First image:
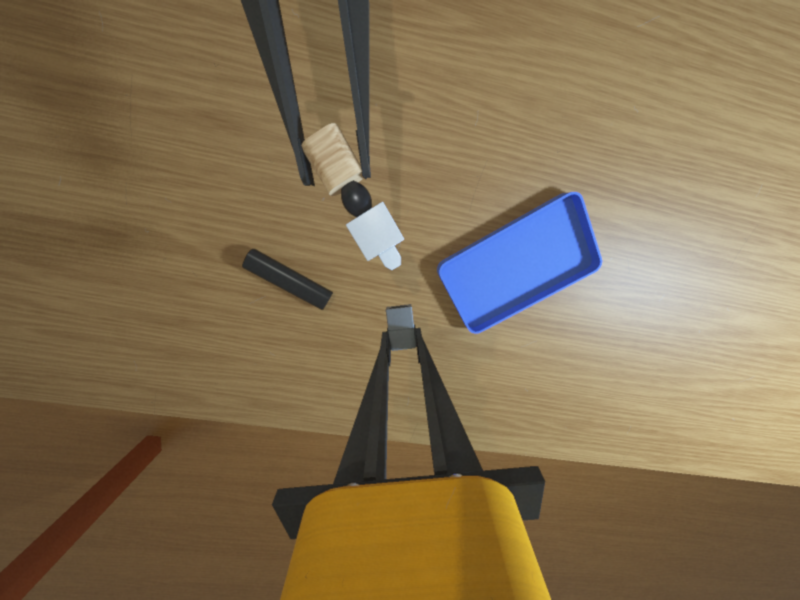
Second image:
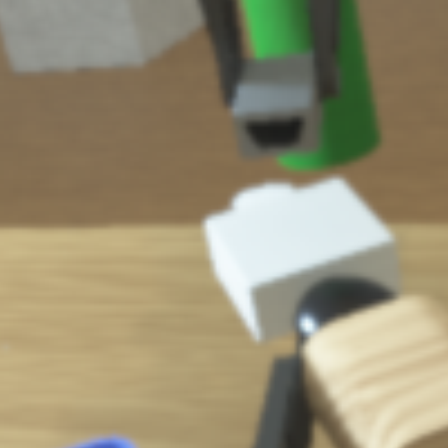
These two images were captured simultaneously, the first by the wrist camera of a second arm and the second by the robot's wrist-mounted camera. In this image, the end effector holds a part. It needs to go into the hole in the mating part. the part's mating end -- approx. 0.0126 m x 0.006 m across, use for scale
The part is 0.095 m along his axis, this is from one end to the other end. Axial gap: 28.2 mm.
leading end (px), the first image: (396, 267)
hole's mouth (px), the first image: (398, 306)
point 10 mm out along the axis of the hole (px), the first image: (397, 293)
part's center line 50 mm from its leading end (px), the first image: (358, 202)
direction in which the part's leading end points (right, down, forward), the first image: [0.51, 0.85, 0.16]
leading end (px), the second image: (257, 196)
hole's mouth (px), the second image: (275, 133)
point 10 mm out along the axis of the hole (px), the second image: (272, 155)
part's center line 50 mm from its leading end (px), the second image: (346, 316)
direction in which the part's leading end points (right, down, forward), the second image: [-0.41, -0.44, 0.80]
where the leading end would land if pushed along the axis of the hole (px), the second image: (268, 131)
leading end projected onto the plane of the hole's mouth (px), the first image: (401, 306)
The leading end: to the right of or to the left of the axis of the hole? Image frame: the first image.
right
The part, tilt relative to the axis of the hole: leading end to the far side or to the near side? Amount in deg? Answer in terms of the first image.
far side, 1°
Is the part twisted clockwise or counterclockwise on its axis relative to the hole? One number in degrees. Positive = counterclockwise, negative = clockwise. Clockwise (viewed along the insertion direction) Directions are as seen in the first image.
0
